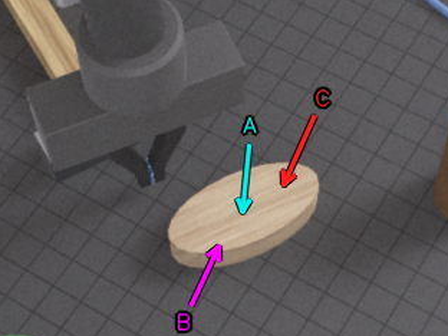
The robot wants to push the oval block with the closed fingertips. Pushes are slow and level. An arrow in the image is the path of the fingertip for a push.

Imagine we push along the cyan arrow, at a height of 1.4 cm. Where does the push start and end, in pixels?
From [249, 145] to [242, 211]

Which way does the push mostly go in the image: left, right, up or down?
down

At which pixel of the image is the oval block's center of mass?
[244, 214]

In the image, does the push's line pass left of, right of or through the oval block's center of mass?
Through it

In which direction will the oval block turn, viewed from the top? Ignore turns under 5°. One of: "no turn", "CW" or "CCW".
no turn
